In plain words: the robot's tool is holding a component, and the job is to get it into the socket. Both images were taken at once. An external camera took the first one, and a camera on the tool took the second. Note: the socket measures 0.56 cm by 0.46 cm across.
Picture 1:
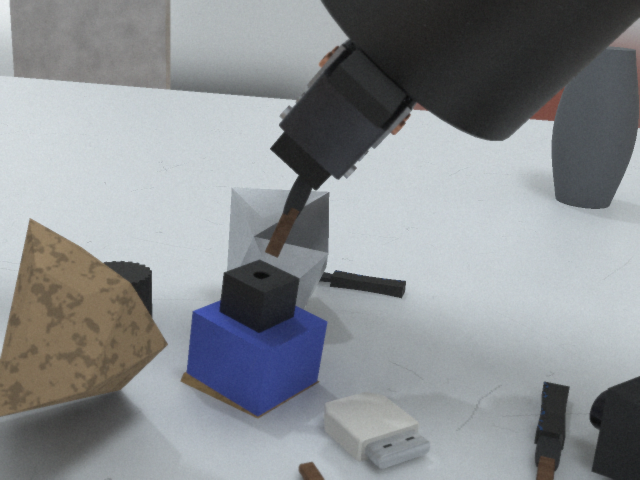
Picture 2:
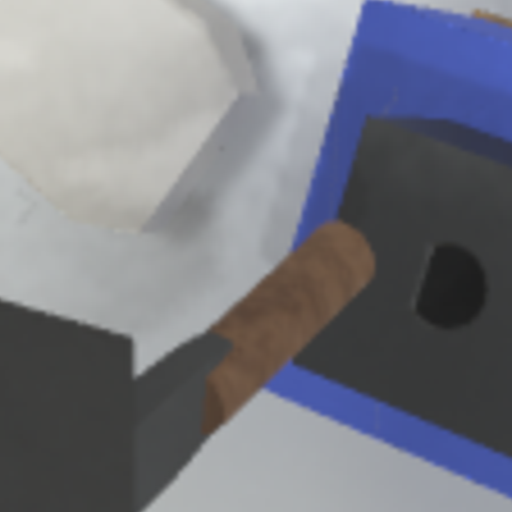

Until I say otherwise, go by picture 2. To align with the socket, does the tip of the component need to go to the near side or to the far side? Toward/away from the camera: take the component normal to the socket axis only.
Near side
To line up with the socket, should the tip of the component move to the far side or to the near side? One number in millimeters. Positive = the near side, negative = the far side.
2.7
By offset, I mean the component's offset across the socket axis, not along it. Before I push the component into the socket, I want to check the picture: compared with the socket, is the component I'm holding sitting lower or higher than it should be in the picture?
higher
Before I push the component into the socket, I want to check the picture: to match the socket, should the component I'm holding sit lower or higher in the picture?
lower
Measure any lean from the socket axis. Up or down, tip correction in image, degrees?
Down 24°
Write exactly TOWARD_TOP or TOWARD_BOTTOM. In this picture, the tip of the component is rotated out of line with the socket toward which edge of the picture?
TOWARD_TOP
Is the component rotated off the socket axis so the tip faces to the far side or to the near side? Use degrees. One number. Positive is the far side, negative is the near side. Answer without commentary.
-14
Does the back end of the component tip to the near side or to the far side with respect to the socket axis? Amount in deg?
14° to the far side
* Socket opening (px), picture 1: (262, 275)
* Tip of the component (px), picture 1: (271, 255)
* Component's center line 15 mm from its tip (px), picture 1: (290, 213)
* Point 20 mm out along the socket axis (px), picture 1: (269, 220)
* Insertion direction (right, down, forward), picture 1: [-0.15, 0.91, 0.38]
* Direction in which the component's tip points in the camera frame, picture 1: [-0.42, 0.91, -0.03]
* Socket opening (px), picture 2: (445, 287)
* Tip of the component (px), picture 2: (342, 253)
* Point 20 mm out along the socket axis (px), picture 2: (315, 310)
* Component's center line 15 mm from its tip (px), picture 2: (208, 380)
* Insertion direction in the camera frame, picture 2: [0.52, -0.11, 0.85]
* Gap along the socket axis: 9.5 mm
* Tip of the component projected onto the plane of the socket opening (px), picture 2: (401, 246)
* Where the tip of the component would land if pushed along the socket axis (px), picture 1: (267, 280)
